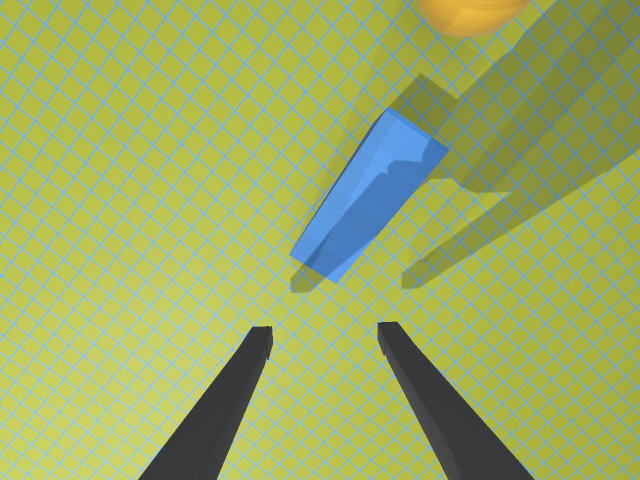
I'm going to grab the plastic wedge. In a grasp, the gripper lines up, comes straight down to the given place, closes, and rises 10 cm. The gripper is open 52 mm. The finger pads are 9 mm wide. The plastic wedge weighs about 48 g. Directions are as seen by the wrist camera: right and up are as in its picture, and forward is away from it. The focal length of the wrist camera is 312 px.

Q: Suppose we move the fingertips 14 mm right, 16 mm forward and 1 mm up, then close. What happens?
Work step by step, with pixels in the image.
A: Open fingertips: (303, 324) and (397, 320)
Their height above the table: 13 mm
Way in: clear.
Between the pads: nothing. They close 36 mm to the side of it.
Answer: The fingers miss it, and close on air.
